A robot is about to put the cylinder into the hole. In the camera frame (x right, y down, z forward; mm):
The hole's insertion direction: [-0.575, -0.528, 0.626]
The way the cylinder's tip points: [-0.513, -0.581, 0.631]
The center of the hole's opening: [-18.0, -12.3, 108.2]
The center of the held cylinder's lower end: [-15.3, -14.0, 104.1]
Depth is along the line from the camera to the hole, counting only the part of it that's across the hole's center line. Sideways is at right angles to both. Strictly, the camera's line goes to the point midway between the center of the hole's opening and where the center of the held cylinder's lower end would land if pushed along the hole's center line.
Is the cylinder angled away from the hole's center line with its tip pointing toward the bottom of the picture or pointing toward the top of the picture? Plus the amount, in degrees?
up, 4.6°
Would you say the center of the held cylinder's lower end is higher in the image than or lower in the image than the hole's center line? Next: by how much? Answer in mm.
higher, 3.0 mm
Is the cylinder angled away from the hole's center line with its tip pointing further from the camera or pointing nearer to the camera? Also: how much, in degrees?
further, 0.5°
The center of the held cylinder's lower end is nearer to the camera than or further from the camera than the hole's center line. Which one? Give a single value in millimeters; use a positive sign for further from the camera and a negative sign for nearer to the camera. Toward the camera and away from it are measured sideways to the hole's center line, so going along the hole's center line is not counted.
-2.7
